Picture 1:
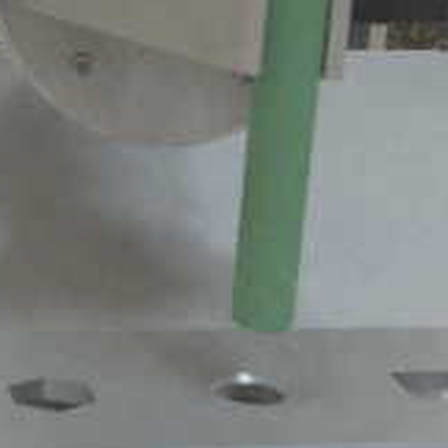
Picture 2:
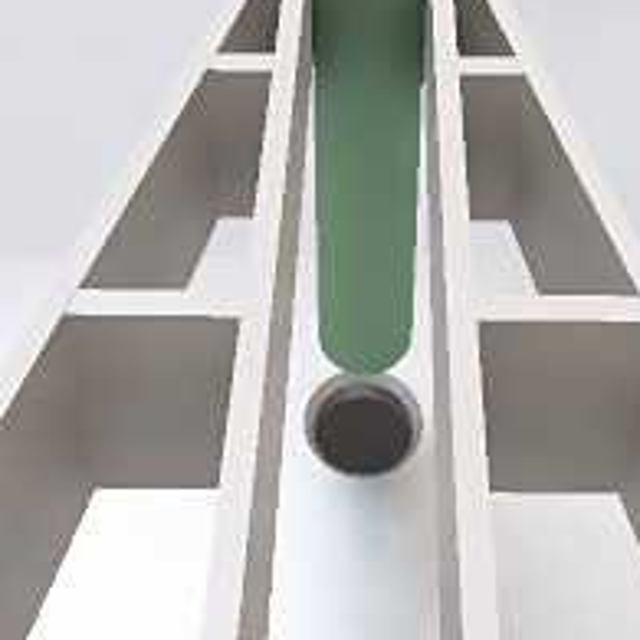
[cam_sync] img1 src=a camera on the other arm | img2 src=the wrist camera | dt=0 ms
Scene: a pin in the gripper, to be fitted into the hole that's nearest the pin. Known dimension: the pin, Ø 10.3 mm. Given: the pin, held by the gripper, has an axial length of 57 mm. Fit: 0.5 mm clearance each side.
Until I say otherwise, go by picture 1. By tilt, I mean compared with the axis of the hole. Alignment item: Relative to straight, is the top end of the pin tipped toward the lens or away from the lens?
The top end is tipped 2.2° away from the lens.
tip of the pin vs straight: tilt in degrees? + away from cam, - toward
-2.2°
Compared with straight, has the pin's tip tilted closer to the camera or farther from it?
Closer to the camera.
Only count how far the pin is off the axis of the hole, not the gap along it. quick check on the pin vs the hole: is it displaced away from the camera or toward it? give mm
toward the camera, 2 mm
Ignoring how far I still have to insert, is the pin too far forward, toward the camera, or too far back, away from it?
It's too far forward.
